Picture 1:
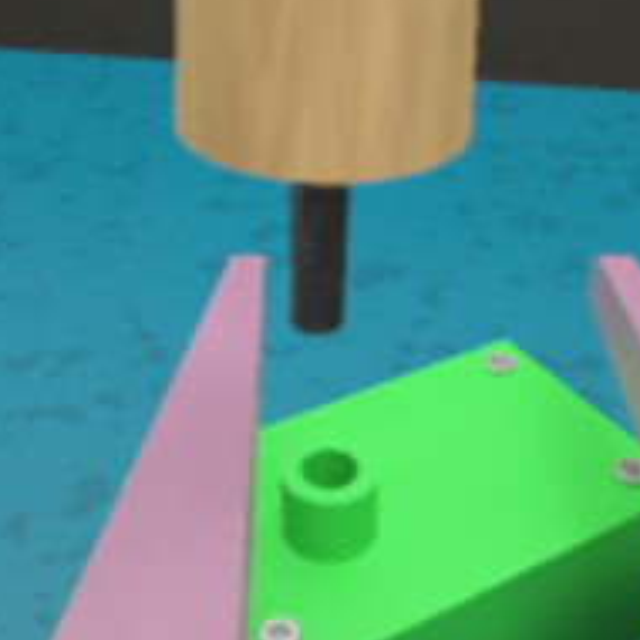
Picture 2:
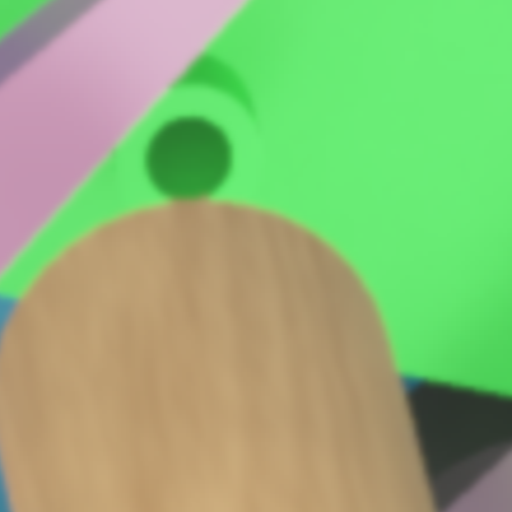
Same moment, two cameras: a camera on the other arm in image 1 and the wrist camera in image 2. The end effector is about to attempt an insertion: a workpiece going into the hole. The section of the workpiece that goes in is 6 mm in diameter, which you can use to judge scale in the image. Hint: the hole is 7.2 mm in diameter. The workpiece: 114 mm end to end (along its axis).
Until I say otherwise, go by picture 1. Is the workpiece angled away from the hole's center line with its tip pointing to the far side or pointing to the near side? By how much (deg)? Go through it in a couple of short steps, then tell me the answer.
If it were straight, the workpiece would be seen about 56° from end-on
It's seen about 57° from end-on
Its back end leans 57 - 56 = 1° to the far side, so its tip points to the near side
Answer: Near side, 1°

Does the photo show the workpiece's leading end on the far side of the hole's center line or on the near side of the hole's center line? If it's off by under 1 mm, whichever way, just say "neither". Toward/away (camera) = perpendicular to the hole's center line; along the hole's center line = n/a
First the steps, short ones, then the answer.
Picture 1: tip at [316, 321], hole at [329, 468]
Picture 2: tip at [162, 278], hole at [188, 159]
Let g be the gap along the axis, d the offset away from picture 1's camera, and s the offset to the right in picture 1
s ≈ -1.5 mm
In picture 1 it looks 15.1 mm out along the axis: 0.74 g + 0.67 d + 0.01 s = 15.1
In picture 2 it looks 8.0 mm out along the axis: 0.32 g - 0.55 d + 0.77 s = 8.0
Solving: g = 23.2 mm, d = -3.1 mm
Answer: Near side

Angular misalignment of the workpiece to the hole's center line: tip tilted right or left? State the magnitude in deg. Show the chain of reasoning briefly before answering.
Tip at [316, 321]
30 mm back along its center line: [325, 43]
If it were straight, that would be at [314, 45]
The difference has a component of 10.3 px right
At about 11.09 px/mm, that's 10.3 / 11.09 = 0.9 mm
Its back end leans asin(0.9 / 30) = 2° that way, so its tip points left
Answer: Left, 2°

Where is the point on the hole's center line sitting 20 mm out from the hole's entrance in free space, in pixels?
[330, 330]

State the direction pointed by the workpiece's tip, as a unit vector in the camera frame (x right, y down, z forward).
[-0.02, 0.87, 0.50]

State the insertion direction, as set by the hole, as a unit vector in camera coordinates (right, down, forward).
[0.01, 0.85, 0.52]

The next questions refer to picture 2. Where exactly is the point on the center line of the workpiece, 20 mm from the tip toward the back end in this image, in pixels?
[188, 381]

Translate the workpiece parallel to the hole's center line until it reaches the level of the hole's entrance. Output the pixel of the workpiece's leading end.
[147, 176]

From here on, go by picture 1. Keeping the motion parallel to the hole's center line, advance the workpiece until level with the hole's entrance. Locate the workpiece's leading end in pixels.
[317, 487]

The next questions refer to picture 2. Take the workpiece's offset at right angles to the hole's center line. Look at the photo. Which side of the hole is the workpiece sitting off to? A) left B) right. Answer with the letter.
A

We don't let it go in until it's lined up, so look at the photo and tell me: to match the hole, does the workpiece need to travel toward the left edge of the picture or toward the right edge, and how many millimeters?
Toward the right edge, 3.5 mm

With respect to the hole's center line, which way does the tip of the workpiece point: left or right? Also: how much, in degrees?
Left, 2°

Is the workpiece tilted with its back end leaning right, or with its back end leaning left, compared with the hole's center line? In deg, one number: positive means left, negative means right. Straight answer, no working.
-2
